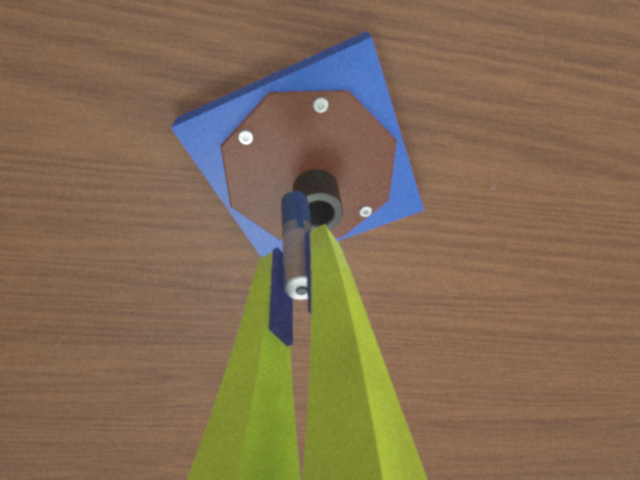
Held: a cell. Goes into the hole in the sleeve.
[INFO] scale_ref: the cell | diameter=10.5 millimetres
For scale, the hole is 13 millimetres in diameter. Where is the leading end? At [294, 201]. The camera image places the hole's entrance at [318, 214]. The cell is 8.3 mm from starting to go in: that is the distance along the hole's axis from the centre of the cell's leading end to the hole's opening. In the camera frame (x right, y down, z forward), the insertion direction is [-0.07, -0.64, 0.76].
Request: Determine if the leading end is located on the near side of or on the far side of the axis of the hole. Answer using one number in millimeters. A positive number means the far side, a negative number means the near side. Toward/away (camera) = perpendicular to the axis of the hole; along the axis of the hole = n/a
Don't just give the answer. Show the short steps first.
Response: Leading end at [294, 201], hole at [318, 214]
Gap along the axis ≈ 8.3 mm
Pushed straight in, it lands at [294, 189]
Its miss has a component of 26.4 px to the near side
Scale that way ≈ 2.02 px/mm
Offset = 26.4 / 2.02 = 13.1 mm
=> -13.1

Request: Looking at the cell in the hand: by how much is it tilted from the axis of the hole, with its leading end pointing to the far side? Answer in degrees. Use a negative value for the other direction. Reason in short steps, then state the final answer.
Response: Leading end at [294, 201]
30 mm back along its center line: [298, 256]
If it were straight, that would be at [296, 254]
The difference has a component of 2.9 px to the far side
At about 2.27 px/mm, that's 2.9 / 2.27 = 1.3 mm
Its back end leans asin(1.3 / 30) = 2° that way, so its leading end points to the near side
=> -2

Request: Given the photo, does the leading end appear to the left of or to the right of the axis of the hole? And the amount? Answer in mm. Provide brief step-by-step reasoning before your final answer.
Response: Leading end at [294, 201], hole at [318, 214]
Gap along the axis ≈ 8.3 mm
Pushed straight in, it lands at [294, 189]
Its miss has a component of 22.1 px left
Scale that way ≈ 2.45 px/mm
Offset = 22.1 / 2.45 = 9.0 mm
=> Left, 9.0 mm

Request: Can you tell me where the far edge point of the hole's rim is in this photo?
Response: [319, 226]

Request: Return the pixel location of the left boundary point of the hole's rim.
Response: [302, 215]

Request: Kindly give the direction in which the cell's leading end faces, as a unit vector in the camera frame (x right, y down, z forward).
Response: [-0.09, -0.67, 0.74]

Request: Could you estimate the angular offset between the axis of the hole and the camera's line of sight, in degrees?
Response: 37°

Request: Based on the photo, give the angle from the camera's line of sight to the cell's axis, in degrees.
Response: 37°

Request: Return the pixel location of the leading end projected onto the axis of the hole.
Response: [319, 226]
